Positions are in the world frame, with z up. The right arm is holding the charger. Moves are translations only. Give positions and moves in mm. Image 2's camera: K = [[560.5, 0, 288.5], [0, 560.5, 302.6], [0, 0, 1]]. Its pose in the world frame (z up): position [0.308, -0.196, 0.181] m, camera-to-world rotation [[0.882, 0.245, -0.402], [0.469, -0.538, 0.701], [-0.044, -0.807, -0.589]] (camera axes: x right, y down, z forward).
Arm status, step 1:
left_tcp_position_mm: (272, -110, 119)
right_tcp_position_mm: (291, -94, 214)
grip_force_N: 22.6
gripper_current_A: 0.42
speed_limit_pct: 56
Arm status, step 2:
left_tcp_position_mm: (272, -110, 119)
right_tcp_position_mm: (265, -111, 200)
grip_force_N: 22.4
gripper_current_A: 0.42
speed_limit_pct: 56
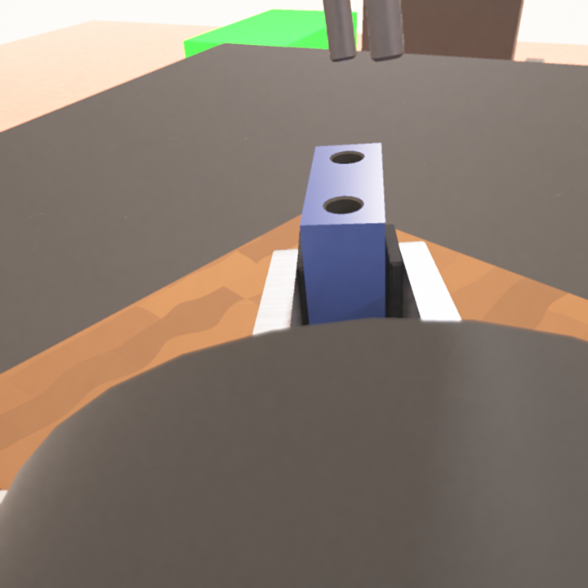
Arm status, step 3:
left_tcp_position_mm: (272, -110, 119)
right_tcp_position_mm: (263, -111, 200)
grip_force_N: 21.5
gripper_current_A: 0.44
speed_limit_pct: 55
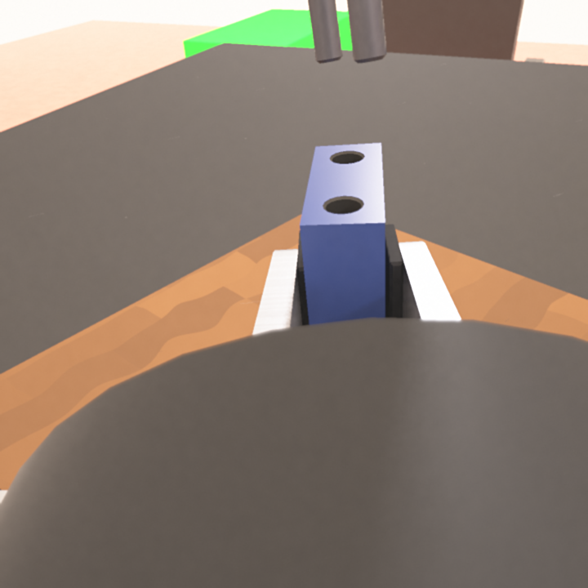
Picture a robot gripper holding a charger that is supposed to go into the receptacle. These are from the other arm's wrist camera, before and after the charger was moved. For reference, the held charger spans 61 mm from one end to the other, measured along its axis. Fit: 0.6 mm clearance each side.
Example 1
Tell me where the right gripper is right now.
(263, -111, 200)
